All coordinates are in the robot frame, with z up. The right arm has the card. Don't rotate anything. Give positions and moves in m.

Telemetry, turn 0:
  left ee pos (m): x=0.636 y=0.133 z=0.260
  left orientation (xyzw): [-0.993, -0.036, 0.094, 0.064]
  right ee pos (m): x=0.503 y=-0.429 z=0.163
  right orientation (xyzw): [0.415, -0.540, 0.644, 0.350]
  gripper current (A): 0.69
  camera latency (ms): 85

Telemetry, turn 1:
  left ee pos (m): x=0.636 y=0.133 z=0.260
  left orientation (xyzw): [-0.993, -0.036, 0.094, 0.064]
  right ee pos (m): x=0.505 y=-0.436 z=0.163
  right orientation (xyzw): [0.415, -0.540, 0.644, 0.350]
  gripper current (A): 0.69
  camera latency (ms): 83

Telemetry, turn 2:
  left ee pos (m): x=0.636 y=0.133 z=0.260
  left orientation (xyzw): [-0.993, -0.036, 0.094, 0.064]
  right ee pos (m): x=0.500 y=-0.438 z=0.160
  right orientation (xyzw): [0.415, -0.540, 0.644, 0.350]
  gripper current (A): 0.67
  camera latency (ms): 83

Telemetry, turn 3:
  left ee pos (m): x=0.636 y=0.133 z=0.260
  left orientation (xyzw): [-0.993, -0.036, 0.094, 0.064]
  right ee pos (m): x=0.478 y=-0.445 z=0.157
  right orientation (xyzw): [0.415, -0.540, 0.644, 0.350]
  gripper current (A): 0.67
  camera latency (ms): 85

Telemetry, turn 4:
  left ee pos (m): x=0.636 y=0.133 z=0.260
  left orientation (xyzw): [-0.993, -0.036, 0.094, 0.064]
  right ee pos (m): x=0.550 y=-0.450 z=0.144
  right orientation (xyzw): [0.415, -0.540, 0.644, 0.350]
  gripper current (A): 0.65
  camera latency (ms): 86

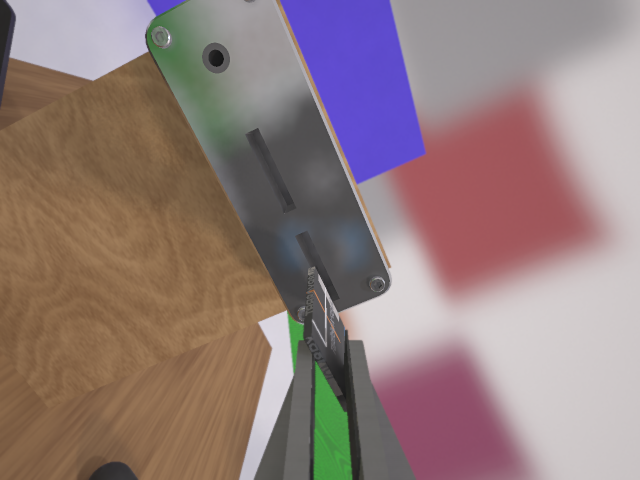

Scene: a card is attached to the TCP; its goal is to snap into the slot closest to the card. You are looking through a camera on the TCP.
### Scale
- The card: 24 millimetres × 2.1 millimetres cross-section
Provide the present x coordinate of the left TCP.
0.636
